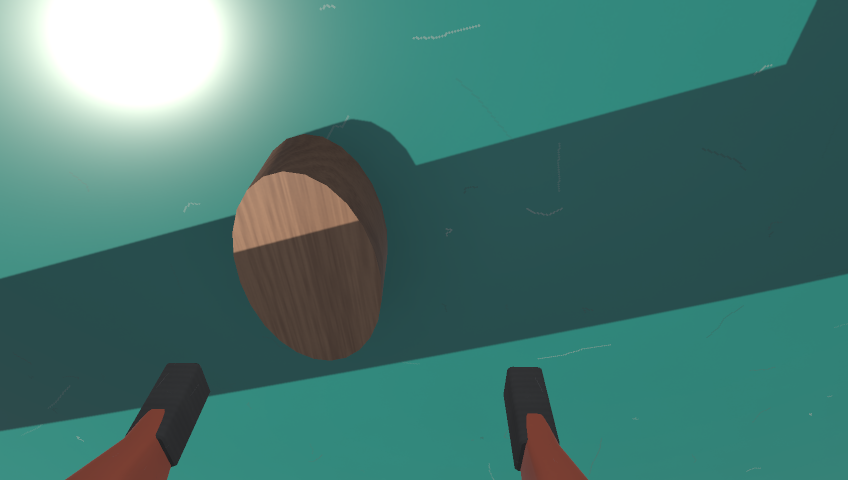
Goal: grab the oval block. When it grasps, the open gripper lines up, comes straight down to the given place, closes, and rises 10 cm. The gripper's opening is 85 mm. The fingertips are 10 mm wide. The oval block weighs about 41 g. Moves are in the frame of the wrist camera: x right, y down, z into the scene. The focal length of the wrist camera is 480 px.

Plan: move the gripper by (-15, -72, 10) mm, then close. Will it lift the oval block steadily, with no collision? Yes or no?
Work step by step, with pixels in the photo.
Open fingertips: (173, 131) and (450, 134)
Their height above the table: 4 mm
Way in: clear.
The fingers overlap it by 22 mm from their tips.
They only catch its edge, so the first finger pushes it aside.
Answer: No

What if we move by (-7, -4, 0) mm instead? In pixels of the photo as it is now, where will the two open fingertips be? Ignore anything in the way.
(182, 363) and (480, 366)

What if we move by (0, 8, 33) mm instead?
(249, 373) and (489, 376)

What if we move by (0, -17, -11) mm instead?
(186, 324) and (512, 328)

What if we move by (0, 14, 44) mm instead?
(259, 381) and (485, 384)

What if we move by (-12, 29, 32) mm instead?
(214, 433) and (456, 436)

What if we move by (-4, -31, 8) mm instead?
(206, 268) and (488, 271)
